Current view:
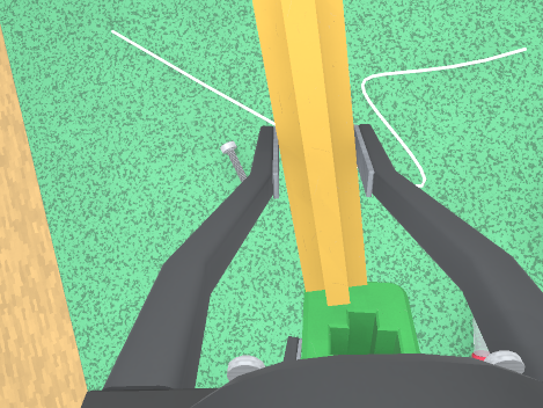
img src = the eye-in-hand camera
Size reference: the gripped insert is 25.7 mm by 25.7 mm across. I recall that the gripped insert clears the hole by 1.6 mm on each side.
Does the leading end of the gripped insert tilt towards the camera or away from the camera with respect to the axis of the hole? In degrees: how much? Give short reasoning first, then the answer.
If it were straight, the gripped insert would be seen about 41° from end-on
It's seen about 43° from end-on
Its rear end leans 43 - 41 = 2° away from the camera, so its leading end points towards the camera
Final answer: towards, 2°
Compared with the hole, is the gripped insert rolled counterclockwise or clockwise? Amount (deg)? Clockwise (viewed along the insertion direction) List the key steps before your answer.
Across its leading end, its midline runs from [305, 283] to [365, 276]
Matched to the hole, that would run from [305, 281] to [365, 278]
So it's rolled about 5° counterclockwise
Final answer: counterclockwise, 5°
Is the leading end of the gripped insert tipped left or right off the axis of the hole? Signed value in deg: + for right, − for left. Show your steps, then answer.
Leading end at [335, 280]
50 mm back along its center line: [321, 182]
If it were straight, that would be at [341, 184]
The difference has a component of 19.8 px left
At about 2.74 px/mm, that's 19.8 / 2.74 = 7.2 mm
Its rear end leans asin(7.2 / 50) = 8° that way, so its leading end points right
Final answer: 8
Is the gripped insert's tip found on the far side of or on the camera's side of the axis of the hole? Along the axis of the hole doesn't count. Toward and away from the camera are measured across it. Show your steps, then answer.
Leading end at [335, 280], hole at [365, 340]
Gap along the axis ≈ 21.2 mm
Pushed straight in, it lands at [333, 312]
Its miss has a component of 21.8 px away from the camera
Scale that way ≈ 2.04 px/mm
Offset = 21.8 / 2.04 = 10.7 mm
Final answer: far side
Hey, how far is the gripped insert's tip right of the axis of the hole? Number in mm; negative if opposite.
-14.7
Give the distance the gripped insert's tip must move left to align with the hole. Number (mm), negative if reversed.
-14.7
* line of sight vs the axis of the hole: 35°
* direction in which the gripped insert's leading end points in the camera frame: [0.15, 0.88, 0.45]
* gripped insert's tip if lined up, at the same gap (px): [369, 307]
